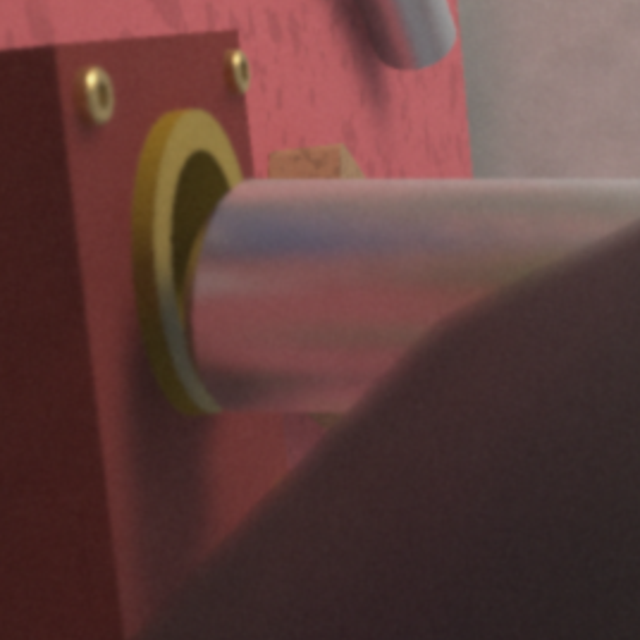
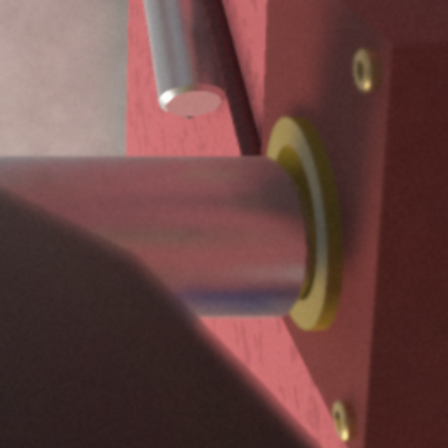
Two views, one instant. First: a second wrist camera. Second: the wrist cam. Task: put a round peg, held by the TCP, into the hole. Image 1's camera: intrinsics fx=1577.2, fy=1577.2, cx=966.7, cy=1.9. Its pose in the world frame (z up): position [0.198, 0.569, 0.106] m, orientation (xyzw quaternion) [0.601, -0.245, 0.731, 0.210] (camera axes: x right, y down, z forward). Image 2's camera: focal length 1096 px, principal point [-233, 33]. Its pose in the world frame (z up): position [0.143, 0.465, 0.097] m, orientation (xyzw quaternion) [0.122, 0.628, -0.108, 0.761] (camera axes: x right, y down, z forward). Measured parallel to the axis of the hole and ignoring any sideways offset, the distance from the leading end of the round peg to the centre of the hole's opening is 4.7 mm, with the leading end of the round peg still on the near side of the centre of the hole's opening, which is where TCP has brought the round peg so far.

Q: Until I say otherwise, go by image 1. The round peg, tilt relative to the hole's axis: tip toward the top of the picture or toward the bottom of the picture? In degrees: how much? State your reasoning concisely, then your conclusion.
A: Tip at [230, 294]
20 mm back along its center line: [415, 294]
If it were straight, that would be at [422, 269]
The difference has a component of 23.0 px toward the bottom of the picture
At about 9.26 px/mm, that's 23.0 / 9.26 = 2.5 mm
Its rear end leans asin(2.5 / 20) = 7° that way, so its tip points toward the top of the picture
Final answer: Up, 7°

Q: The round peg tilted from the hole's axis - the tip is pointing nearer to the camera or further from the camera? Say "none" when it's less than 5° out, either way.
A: Further

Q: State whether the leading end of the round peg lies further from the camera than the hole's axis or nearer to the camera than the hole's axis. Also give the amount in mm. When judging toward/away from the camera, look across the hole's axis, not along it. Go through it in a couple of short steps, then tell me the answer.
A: Image 1: tip at [230, 294], hole at [209, 258]
Image 2: tip at [279, 235], hole at [293, 221]
Let g be the gap along the axis, d the offset away from image 1's camera, and s the offset downward in image 1
s ≈ 4.1 mm
In image 1 it looks 1.8 mm out along the axis: 0.96 g + 0.3 d = 1.8
In image 2 it looks 2.1 mm across the axis (down is positive): -0.59 d - 0.81 s = 2.1
Solving: g = 4.7 mm, d = -9.2 mm
Final answer: Nearer, 9.2 mm

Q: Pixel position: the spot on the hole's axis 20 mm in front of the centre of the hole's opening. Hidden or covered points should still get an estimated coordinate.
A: [392, 236]

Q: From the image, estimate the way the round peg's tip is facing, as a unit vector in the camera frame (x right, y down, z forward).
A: [-1.00, 0.00, 0.00]

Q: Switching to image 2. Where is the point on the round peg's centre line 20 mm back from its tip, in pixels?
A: [150, 235]

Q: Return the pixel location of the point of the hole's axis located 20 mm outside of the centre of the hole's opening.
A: [165, 223]

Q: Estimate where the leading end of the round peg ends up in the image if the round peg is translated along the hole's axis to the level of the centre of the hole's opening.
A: [312, 235]

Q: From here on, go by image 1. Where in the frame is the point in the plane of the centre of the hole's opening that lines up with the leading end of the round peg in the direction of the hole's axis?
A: [183, 300]
